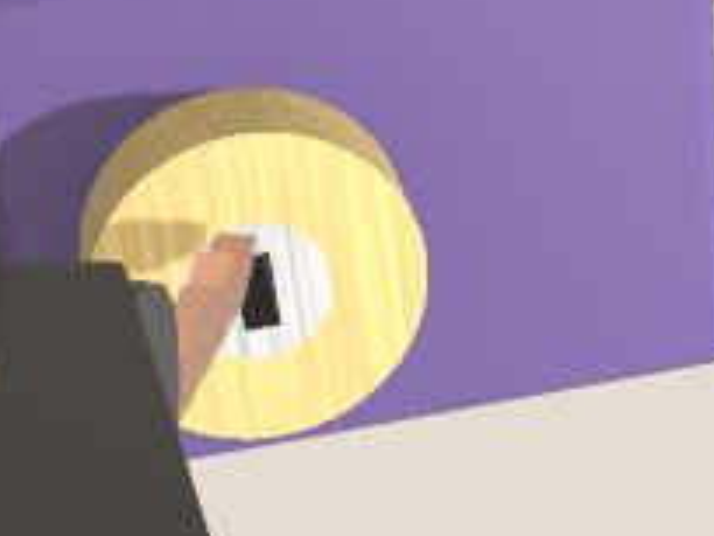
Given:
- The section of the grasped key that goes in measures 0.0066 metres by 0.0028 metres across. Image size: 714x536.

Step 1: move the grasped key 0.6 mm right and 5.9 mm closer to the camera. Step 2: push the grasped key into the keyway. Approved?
Not yet. That move goes the wrong way. Tilt the grasped key's back end 19° right and 6° farther from the camera, pivoting on its leading end. Turn it 10° counterclockwise, as seen from its back end. Shift the grasped key 0.6 mm right and 5.9 mm farther from the camera. Then push it straight in.
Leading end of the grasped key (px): [237, 245]
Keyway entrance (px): [257, 291]
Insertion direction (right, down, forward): [-0.03, -0.49, 0.87]
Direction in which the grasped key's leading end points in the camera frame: [0.30, -0.45, 0.84]
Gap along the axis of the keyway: 2.6 mm
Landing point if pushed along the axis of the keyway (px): [233, 231]
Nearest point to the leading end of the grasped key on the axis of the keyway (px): [261, 306]
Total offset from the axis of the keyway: 5.9 mm
